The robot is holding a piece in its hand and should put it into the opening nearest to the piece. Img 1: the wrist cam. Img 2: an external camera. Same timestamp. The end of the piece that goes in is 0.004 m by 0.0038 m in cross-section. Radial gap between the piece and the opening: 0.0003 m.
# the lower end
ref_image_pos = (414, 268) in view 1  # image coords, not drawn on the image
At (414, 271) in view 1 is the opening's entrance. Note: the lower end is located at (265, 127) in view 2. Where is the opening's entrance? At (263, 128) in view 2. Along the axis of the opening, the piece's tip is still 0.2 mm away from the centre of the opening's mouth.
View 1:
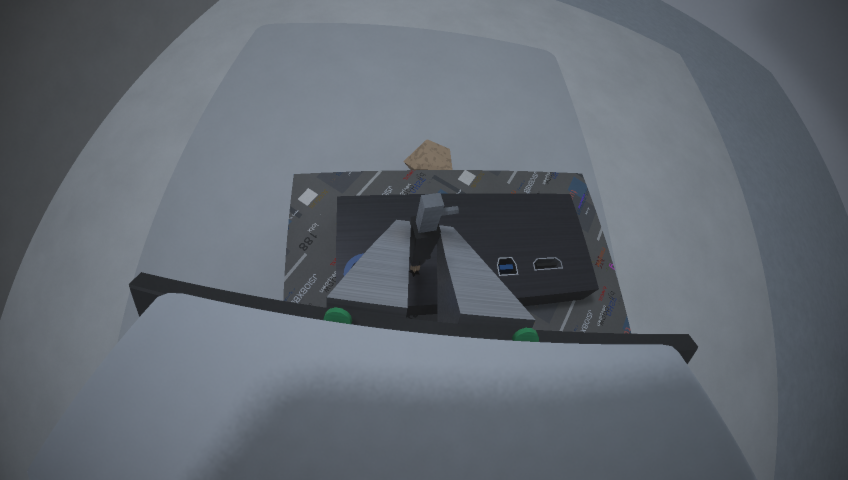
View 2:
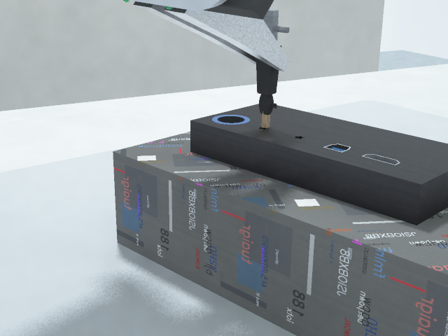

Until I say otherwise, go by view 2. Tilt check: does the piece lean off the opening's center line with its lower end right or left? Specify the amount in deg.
0°
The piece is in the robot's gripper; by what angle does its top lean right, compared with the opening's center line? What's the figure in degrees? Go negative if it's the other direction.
0
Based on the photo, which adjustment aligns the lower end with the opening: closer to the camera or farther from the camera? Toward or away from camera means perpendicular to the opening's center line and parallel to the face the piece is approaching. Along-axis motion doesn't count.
Closer
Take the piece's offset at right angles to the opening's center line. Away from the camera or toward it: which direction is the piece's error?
Away from the camera.
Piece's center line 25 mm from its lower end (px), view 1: (421, 242)
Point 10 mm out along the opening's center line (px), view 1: (416, 262)
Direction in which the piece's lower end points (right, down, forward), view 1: [-0.12, 0.45, 0.88]
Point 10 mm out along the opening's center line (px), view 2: (264, 107)
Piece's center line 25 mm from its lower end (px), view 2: (267, 74)
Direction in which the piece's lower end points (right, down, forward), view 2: [-0.02, 0.94, 0.34]
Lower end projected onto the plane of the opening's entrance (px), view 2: (265, 127)
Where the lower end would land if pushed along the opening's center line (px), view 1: (414, 268)
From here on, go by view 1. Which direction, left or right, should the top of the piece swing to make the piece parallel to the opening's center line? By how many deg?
1° left
